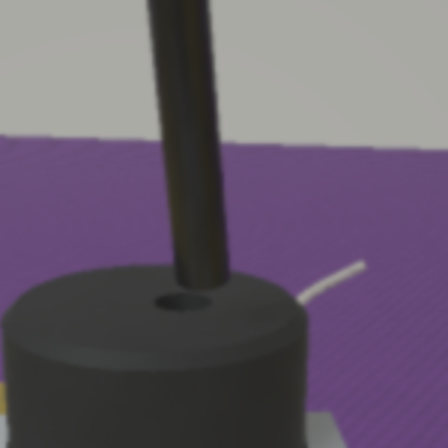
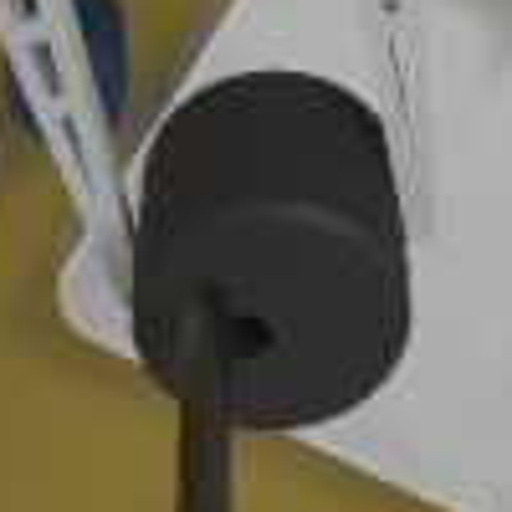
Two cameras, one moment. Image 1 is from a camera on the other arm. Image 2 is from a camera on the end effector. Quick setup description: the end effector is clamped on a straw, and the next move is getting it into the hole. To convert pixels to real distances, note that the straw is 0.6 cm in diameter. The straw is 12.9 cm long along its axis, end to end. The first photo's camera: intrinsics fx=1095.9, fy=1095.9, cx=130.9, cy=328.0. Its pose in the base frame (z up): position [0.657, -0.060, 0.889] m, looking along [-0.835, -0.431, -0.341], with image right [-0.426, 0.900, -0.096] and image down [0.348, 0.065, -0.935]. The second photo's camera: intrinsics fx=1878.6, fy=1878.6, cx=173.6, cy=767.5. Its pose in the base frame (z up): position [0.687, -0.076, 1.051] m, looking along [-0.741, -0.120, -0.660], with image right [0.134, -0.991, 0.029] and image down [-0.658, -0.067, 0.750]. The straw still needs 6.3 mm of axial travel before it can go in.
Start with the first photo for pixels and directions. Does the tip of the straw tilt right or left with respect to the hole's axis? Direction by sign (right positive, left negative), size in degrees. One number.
4.8
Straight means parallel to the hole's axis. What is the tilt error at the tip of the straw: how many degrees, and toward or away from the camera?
13.6° away from the camera
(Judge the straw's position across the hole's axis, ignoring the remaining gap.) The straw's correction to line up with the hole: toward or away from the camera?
Away
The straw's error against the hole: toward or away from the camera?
Toward
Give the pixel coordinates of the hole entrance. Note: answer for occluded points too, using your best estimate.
(182, 302)
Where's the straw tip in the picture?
(203, 276)
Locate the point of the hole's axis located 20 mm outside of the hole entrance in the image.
(182, 134)
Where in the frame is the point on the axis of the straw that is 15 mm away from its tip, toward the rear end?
(191, 148)
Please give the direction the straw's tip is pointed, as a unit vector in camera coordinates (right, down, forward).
[0.11, 0.84, 0.54]
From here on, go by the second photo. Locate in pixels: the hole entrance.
(245, 336)
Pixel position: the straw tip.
(206, 303)
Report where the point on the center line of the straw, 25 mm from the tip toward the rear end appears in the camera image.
(205, 389)
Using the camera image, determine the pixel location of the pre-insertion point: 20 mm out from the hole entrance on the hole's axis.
(242, 437)
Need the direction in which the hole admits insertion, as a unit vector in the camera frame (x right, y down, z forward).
[0.04, -0.77, 0.63]
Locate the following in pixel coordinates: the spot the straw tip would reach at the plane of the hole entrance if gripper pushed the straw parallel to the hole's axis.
(208, 272)
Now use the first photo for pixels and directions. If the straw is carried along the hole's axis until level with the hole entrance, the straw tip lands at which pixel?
(203, 332)
